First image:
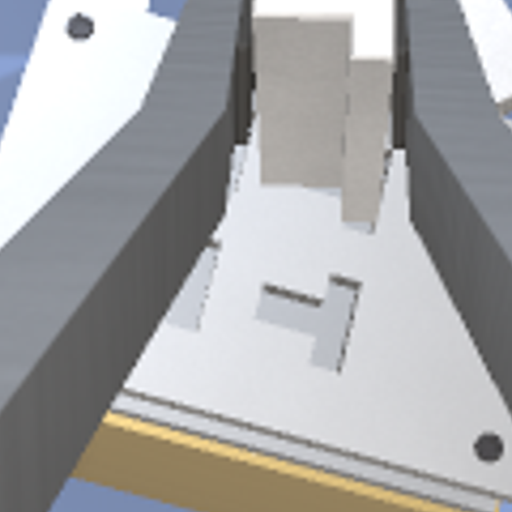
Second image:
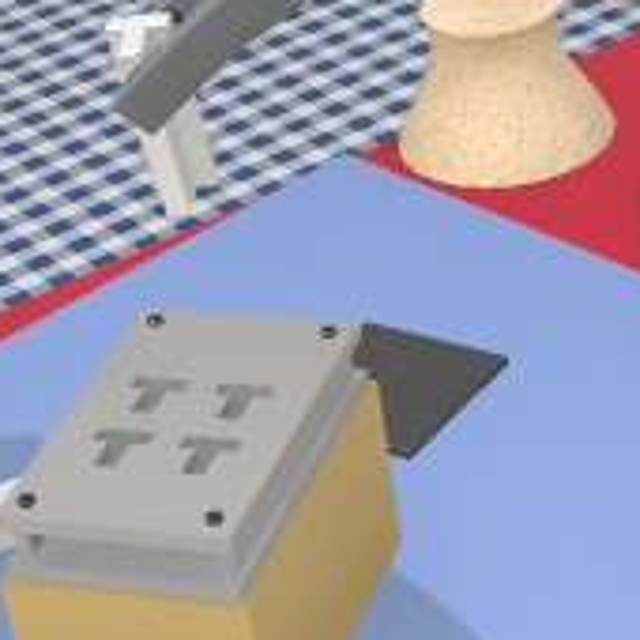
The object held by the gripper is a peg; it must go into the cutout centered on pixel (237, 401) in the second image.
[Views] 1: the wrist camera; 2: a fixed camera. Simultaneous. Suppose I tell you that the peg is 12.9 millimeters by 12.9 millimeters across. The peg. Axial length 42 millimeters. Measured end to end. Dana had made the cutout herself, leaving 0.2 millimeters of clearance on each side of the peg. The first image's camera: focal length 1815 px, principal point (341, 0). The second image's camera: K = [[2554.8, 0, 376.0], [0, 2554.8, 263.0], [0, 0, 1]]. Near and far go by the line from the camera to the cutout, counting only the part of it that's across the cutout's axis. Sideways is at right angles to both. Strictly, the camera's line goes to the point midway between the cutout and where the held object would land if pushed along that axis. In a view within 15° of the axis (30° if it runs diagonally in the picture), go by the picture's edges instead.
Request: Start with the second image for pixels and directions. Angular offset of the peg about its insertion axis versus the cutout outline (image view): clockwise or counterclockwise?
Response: counterclockwise
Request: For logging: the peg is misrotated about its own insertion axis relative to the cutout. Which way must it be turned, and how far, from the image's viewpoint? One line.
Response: clockwise 12 degrees
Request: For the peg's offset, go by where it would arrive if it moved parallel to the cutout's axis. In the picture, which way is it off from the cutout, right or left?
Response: left
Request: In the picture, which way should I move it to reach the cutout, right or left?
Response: right
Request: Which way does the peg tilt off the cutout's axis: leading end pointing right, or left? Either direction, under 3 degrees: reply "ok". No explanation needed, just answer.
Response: right
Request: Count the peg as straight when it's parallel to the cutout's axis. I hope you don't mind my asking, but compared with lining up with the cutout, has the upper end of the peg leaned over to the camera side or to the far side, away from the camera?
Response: Camera side
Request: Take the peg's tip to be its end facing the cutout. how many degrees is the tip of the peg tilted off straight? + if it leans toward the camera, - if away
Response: -9°
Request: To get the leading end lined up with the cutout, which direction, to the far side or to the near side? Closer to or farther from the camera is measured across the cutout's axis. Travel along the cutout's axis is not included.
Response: far side
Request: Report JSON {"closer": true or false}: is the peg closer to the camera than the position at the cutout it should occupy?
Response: {"closer": true}
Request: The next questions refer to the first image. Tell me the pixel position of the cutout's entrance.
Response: (305, 314)
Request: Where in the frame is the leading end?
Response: (320, 168)
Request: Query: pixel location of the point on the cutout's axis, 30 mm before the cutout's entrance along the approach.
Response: (345, 251)
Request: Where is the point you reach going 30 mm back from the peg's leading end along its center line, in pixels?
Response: (323, 49)
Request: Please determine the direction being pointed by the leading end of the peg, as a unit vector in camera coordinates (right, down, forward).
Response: [-0.02, 0.46, 0.89]
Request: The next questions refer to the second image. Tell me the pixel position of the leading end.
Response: (184, 196)
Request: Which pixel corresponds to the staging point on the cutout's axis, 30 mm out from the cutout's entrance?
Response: (215, 285)
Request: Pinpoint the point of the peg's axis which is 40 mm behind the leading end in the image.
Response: (135, 39)
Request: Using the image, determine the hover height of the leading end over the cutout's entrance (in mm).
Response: 56.4 mm
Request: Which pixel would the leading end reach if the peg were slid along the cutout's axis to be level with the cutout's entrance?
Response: (228, 422)
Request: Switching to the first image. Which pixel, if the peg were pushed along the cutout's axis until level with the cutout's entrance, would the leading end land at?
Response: (248, 303)
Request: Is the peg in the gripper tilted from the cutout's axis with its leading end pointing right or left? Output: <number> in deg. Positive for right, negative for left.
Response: 10
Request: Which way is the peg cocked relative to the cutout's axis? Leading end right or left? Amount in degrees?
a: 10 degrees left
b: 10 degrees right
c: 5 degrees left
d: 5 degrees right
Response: b
